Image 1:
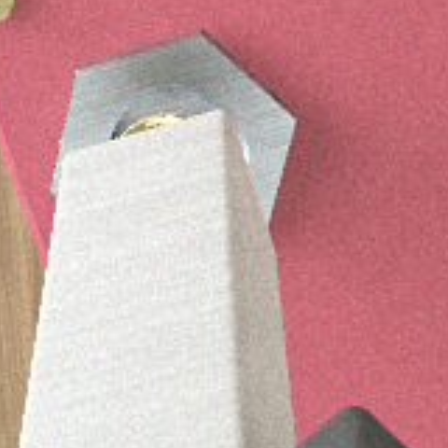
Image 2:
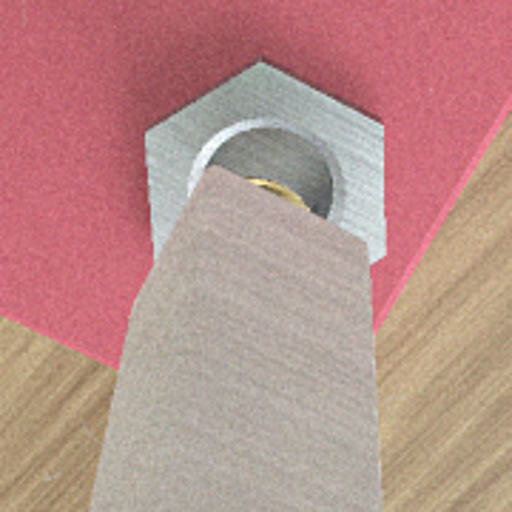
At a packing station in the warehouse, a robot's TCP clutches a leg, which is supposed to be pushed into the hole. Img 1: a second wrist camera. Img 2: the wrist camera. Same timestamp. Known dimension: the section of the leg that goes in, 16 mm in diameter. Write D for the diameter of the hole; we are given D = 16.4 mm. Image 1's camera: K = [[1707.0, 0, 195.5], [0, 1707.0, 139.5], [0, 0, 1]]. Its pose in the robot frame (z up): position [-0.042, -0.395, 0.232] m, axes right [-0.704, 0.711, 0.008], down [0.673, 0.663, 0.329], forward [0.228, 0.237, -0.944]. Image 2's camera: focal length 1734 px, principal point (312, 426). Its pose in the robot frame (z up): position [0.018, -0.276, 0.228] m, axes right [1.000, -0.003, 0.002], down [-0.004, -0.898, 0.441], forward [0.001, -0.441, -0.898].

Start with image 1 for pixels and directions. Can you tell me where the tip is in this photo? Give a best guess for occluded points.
(171, 171)

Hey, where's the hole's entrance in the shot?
(172, 155)

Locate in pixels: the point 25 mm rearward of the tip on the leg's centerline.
(169, 251)

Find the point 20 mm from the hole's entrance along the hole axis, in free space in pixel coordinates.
(171, 212)

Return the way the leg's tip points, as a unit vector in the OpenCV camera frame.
[-0.01, -0.33, 0.94]

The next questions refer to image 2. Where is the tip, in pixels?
(252, 239)

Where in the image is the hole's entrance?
(266, 195)

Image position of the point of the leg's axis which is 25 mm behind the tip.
(245, 322)

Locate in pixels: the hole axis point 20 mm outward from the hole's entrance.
(263, 252)

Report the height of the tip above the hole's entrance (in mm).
11.6

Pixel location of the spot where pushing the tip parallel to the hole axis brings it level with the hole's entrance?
(255, 207)

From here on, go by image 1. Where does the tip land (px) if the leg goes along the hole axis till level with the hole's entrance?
(171, 140)

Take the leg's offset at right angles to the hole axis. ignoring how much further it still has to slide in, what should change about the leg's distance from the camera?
make it farther

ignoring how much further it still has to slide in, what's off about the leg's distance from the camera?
it's too close

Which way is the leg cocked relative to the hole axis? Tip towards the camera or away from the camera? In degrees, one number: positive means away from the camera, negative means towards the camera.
0

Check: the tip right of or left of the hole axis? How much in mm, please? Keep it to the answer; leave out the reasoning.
0.1 mm left
